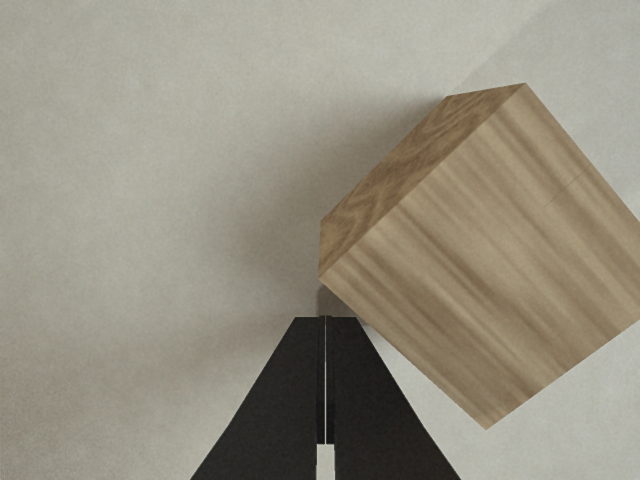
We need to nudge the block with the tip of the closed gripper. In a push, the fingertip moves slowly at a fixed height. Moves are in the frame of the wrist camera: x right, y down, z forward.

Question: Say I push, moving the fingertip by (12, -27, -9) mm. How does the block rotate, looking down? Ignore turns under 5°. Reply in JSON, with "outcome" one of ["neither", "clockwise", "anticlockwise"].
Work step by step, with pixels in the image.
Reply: The push goes from (325, 331) to (369, 244).
In the image, it goes mostly up.
The center of mass is at (464, 245). Projected to the push's height, it's at (443, 226).
The push's line passes left of the center of mass.
Pushing up, left of the center of mass, turns it clockwise.
Answer: {"outcome": "clockwise"}

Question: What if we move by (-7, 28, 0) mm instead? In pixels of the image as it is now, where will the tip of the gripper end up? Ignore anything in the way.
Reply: (303, 423)

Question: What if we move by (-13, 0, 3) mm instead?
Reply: (285, 329)

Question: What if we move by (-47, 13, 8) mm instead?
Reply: (182, 366)
